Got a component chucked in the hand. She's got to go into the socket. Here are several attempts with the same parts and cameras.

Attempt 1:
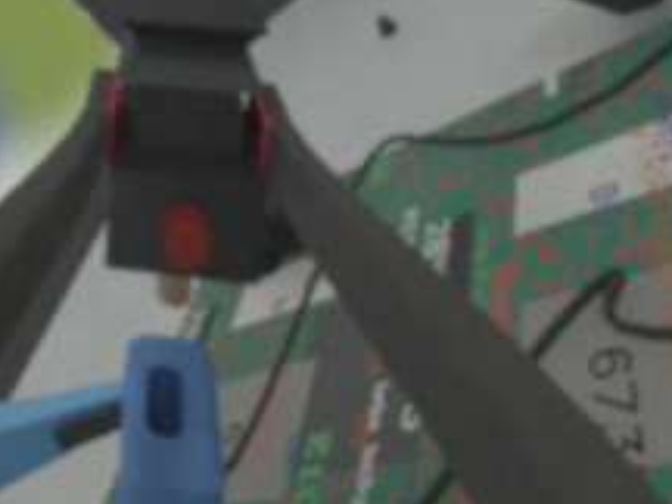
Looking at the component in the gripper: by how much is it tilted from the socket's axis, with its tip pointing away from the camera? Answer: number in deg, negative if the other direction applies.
0

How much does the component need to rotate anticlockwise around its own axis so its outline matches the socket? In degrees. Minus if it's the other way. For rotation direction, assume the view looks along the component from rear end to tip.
0

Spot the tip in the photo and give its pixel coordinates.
(172, 280)

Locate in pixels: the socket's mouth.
(165, 396)

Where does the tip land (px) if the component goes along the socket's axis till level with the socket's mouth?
(165, 396)

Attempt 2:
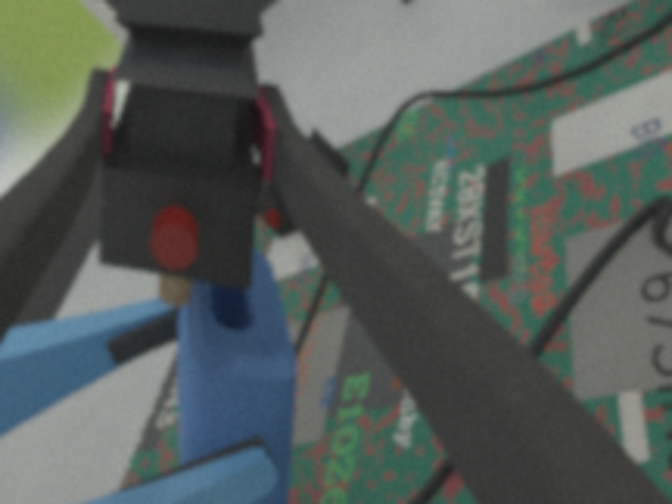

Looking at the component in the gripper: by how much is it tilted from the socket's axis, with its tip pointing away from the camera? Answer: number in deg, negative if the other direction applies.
1

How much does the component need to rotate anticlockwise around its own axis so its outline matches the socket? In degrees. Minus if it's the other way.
5

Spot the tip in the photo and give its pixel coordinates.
(176, 279)

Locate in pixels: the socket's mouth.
(229, 295)

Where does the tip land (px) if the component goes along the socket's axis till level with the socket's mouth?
(175, 283)

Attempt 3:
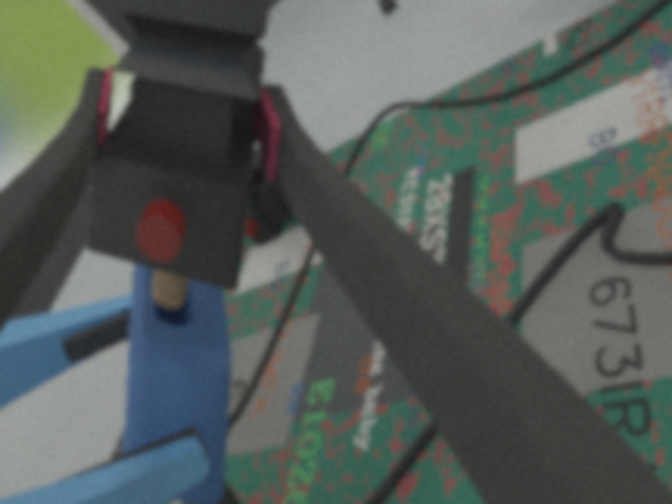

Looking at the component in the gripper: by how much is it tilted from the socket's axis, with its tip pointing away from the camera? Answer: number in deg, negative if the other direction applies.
0

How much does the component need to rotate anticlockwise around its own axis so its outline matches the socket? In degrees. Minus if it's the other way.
11

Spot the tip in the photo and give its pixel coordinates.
(172, 280)

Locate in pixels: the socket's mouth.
(173, 293)

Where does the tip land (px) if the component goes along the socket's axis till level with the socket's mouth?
(171, 307)

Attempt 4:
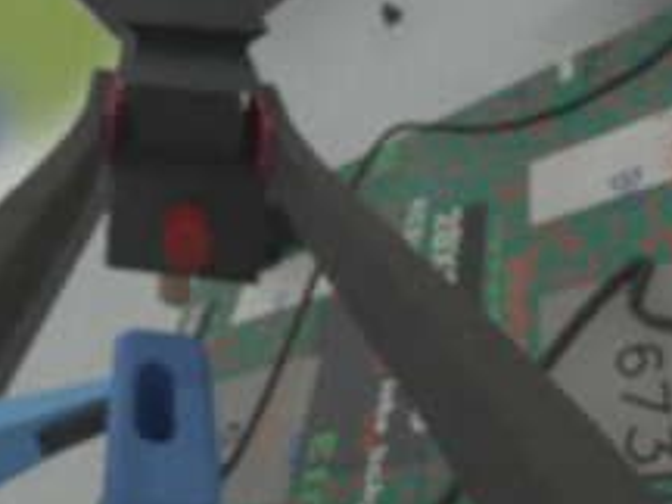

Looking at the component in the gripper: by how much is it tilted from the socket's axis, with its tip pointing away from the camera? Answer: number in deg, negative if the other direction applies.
0

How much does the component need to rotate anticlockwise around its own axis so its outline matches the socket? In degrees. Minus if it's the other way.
0

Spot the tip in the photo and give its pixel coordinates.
(172, 279)

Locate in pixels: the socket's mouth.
(155, 397)

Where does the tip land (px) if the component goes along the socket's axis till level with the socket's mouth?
(168, 339)

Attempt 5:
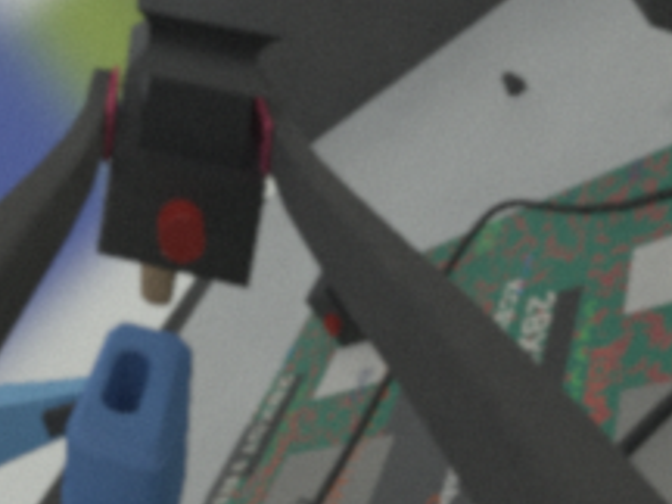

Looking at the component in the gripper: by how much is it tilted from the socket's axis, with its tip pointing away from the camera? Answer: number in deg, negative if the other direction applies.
2

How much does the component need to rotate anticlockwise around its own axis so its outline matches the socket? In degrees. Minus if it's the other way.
-12

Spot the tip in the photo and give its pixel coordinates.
(155, 279)

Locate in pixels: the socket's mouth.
(128, 377)

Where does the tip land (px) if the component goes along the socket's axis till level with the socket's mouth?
(149, 383)

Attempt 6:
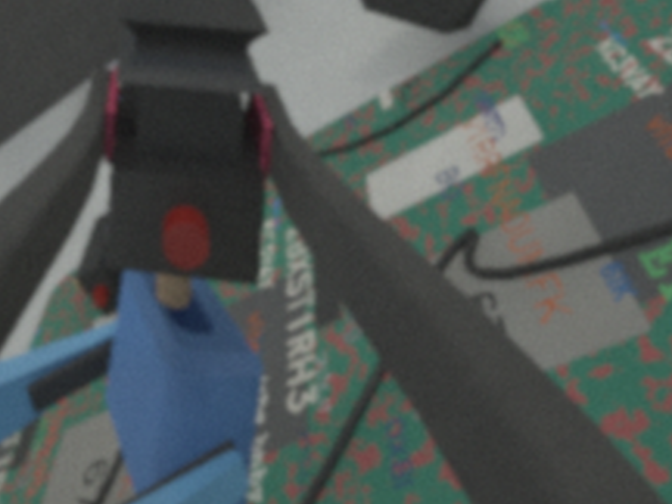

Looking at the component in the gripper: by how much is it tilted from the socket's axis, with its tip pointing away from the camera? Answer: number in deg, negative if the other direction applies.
10

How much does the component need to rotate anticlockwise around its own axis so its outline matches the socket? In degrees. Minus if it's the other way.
16

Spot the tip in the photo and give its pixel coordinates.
(172, 280)

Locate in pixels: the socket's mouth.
(185, 306)

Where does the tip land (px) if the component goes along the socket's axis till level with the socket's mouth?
(169, 300)

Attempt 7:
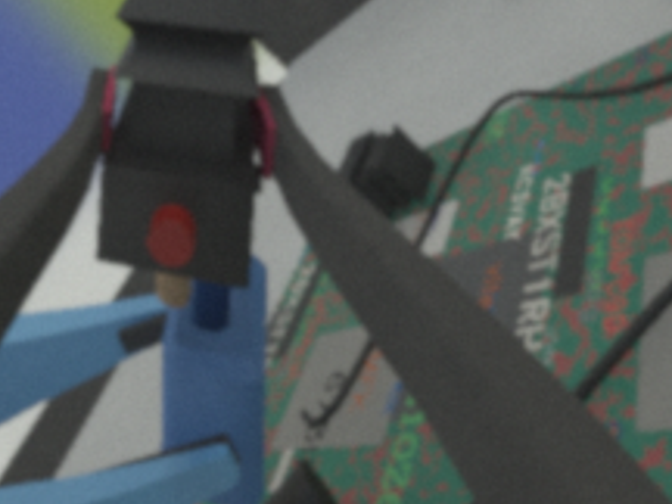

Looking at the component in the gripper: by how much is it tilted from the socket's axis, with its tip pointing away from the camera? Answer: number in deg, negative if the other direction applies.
-2

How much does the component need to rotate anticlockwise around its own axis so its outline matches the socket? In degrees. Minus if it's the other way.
-3

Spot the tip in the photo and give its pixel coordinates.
(175, 280)

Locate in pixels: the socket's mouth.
(211, 297)

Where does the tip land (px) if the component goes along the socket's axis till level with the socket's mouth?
(175, 306)

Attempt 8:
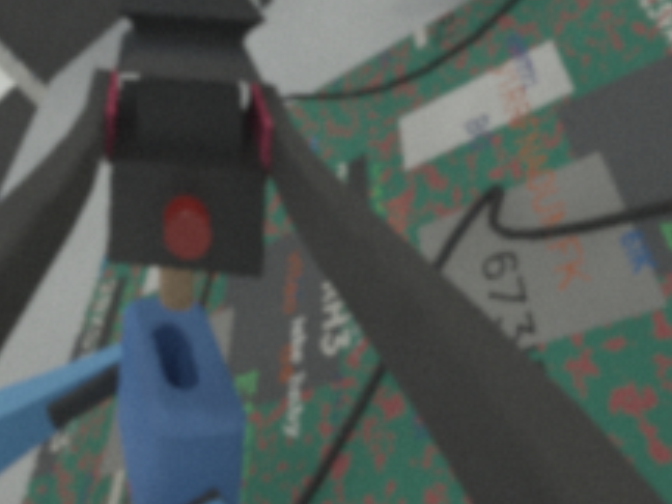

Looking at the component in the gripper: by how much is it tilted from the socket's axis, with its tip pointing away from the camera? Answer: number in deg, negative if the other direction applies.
-4

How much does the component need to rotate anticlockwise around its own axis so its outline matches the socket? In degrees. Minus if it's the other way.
13

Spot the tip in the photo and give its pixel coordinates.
(175, 285)

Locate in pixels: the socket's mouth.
(175, 352)

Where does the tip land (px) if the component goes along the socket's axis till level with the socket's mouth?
(169, 382)
